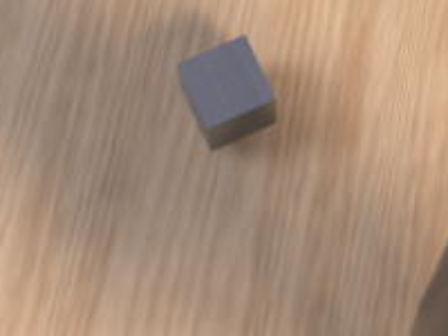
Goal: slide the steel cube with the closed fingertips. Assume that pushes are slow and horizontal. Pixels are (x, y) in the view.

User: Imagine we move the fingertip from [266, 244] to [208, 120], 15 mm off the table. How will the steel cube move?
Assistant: It slides, and turns clockwise by about 45° (seen from above).
